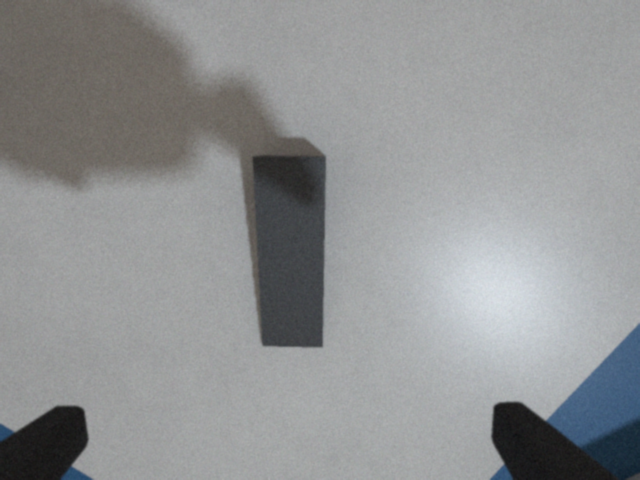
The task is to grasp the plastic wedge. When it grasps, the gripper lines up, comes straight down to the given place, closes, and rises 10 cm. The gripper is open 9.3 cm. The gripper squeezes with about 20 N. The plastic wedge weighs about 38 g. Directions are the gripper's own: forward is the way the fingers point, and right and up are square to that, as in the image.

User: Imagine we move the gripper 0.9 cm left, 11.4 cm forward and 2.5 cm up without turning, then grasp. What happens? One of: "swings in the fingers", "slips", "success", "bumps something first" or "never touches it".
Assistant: success

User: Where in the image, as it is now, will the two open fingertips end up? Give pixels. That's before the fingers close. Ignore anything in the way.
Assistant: [189, 228] and [387, 225]

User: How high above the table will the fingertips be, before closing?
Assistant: 1.3 cm

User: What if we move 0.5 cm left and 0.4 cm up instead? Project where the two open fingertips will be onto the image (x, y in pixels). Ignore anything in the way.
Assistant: [63, 409] and [471, 406]

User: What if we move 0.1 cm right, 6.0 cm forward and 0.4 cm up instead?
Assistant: [177, 311] and [435, 308]

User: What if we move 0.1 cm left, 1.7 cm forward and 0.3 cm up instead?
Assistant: [116, 376] and [466, 373]

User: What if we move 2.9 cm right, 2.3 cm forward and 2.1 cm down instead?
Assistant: [236, 437] and [559, 435]

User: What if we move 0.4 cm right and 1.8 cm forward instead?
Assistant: [138, 383] and [484, 380]
